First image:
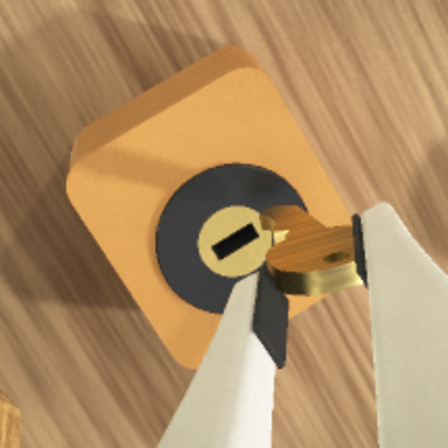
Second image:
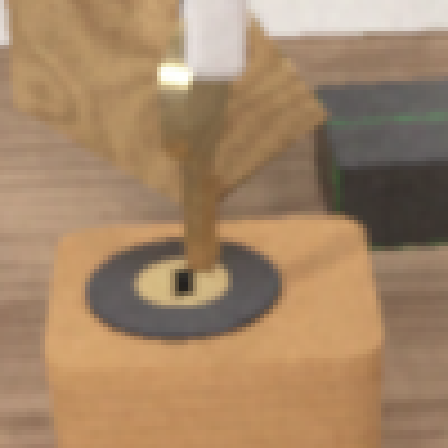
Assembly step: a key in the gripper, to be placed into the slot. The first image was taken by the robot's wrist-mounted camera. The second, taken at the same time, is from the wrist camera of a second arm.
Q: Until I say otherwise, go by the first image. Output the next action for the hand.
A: Swing the key's rear end 9.8 degrees left and 2.3 degrees to the far side, pivoting on its tip. Roll it 20.2 degrees counterclockwise, as seen from its rear end. Move the key 8 mm left and 5 mm to the far side. Then slide it straight in.
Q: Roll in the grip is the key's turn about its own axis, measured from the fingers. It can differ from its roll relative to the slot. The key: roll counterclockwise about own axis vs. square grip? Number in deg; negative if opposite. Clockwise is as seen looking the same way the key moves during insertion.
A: -22.9
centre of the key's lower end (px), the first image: (271, 214)
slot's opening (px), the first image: (235, 241)
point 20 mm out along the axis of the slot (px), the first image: (247, 283)
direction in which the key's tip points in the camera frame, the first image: [-0.34, -0.05, 0.94]
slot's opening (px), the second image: (183, 282)
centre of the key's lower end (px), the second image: (205, 268)
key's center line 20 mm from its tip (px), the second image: (199, 151)
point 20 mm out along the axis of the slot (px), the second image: (174, 159)
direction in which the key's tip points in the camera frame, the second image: [0.03, 0.63, 0.78]
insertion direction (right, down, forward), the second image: [0.04, 0.75, 0.66]
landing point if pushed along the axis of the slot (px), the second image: (207, 310)
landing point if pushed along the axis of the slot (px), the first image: (266, 201)
